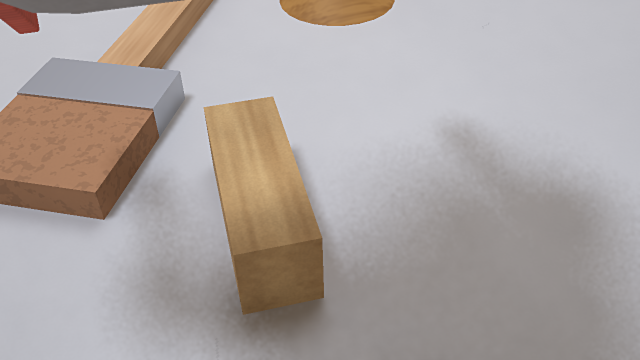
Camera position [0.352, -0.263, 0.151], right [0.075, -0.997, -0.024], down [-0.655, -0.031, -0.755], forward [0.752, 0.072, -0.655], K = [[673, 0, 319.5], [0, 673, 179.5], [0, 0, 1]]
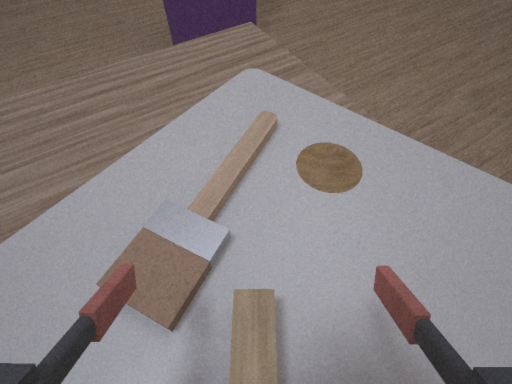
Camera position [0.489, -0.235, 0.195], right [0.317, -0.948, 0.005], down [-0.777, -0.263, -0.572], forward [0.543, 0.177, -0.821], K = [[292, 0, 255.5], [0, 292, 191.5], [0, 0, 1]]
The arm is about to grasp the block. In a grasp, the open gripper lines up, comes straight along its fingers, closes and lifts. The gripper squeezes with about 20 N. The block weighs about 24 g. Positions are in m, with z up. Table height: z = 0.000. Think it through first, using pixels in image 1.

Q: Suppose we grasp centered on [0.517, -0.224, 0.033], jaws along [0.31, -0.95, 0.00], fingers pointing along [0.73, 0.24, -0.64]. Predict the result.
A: Open fingertips: [64, 143] and [405, 88]
Their height above the table: 0.033 m
Way in: clear.
Between the pads: nothing. They close 0.007 m to the side of it.
Answer: The fingers miss it, and close on air.
